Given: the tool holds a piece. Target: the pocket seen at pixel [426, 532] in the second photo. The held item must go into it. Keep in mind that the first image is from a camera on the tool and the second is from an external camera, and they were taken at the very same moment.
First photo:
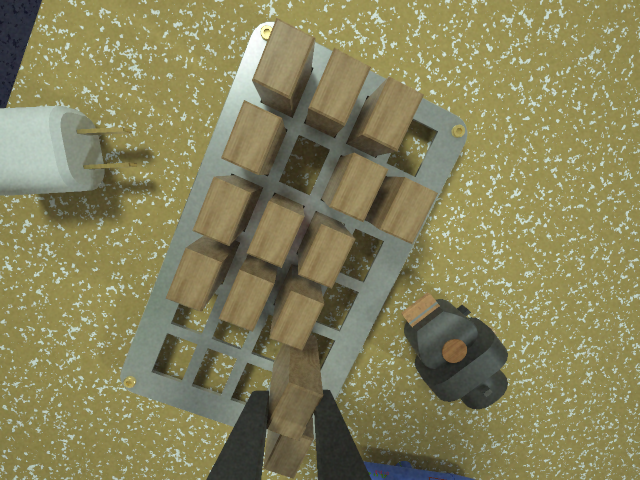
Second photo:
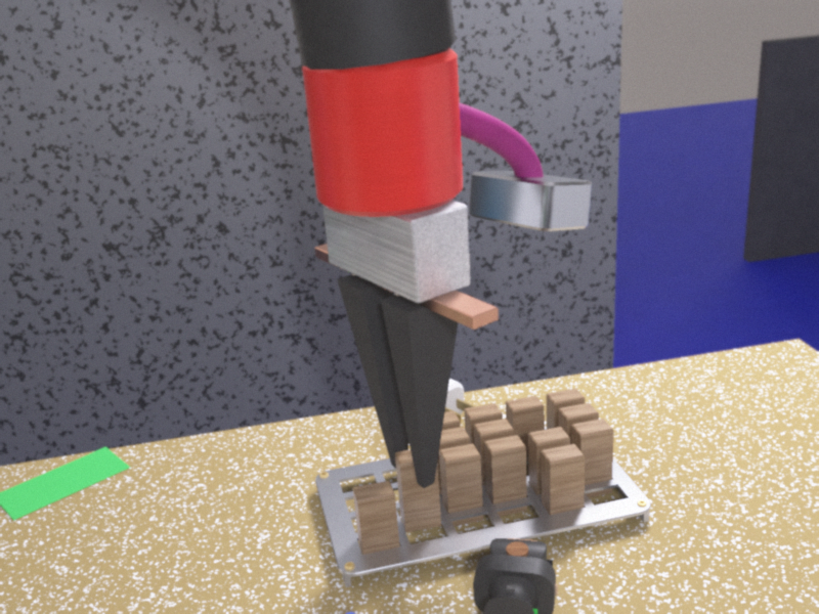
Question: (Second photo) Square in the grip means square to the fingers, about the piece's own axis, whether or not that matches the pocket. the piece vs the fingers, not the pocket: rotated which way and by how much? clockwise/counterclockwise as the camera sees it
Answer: clockwise, 24°
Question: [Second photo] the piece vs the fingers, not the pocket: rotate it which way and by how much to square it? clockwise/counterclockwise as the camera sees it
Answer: counterclockwise, 24°
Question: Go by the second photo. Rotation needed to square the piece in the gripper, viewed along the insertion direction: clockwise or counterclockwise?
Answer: Counterclockwise
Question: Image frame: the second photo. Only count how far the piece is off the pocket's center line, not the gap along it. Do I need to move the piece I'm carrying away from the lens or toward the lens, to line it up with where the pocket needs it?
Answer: I need to move it toward the lens.
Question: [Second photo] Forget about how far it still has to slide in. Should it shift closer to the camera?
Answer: Yes
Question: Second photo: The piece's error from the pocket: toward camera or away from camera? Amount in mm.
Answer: Away from camera, 7.9 mm.
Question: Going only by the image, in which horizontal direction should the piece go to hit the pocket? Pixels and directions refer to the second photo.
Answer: Rightward
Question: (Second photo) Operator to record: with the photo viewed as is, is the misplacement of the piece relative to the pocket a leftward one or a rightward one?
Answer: Leftward
